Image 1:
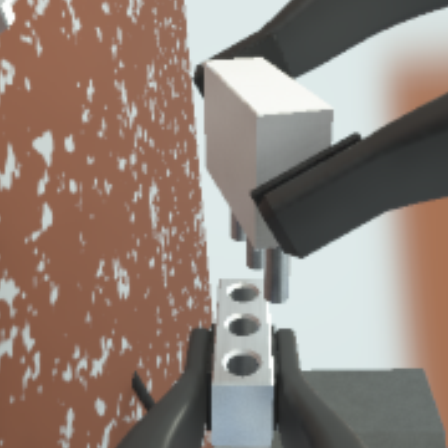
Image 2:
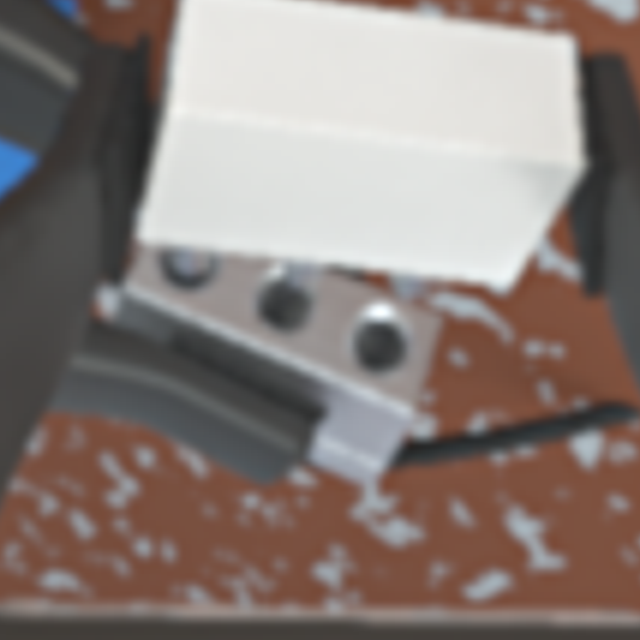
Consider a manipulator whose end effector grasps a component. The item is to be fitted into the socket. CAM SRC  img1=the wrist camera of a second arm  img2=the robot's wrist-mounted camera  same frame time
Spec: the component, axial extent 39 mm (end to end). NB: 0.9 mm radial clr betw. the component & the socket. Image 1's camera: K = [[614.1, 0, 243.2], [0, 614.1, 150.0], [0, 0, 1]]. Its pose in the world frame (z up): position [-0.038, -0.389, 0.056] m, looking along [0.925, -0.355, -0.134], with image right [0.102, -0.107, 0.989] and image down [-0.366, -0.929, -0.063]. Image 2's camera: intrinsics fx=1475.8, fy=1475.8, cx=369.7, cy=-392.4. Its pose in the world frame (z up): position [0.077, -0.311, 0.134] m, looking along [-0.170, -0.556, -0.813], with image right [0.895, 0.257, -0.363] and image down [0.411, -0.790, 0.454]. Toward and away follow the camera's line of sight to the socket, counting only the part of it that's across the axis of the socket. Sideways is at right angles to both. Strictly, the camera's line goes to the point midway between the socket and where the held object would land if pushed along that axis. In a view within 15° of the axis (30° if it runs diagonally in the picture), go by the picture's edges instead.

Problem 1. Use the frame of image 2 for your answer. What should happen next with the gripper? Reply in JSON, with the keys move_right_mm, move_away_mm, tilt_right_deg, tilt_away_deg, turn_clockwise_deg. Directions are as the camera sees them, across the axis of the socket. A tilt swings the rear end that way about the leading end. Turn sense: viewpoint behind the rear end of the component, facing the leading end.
{"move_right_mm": -0.2, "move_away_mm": 2.9, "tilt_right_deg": 0, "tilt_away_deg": 0, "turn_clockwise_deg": 17}

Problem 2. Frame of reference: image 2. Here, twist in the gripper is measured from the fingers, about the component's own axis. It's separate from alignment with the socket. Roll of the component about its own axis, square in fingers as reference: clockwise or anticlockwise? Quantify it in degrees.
0.6° clockwise
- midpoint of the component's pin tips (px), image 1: [257, 264]
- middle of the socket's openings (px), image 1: [242, 324]
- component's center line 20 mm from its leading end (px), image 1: [258, 176]
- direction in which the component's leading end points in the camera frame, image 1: [-0.01, 0.93, 0.37]
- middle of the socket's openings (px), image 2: [285, 300]
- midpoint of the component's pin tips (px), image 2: [301, 265]
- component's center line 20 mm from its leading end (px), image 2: [339, 175]
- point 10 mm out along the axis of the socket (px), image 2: [300, 262]
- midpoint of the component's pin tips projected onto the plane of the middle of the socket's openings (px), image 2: [277, 325]
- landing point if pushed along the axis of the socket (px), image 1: [256, 324]
